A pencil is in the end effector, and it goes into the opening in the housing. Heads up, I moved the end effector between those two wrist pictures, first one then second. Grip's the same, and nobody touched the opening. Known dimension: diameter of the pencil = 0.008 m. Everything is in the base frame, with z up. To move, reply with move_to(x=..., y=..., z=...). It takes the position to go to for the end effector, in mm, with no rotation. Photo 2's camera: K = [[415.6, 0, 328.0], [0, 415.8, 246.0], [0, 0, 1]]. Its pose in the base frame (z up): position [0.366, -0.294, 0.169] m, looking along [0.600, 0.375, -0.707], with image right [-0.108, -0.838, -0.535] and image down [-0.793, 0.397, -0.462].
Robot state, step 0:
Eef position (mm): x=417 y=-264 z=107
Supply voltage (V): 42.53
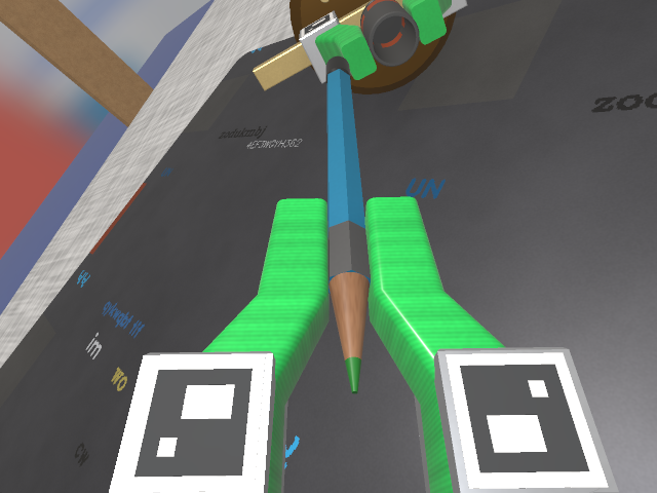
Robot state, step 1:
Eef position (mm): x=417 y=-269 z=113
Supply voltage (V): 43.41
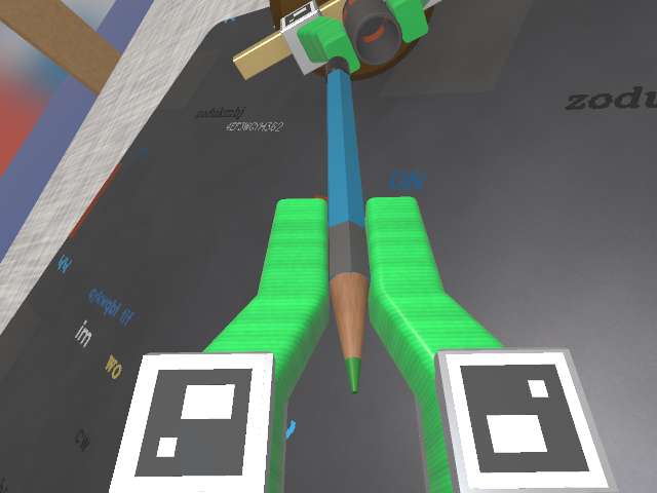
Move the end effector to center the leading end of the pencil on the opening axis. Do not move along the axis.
move_to(x=418, y=-284, z=110)
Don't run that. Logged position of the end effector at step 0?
x=417 y=-264 z=107
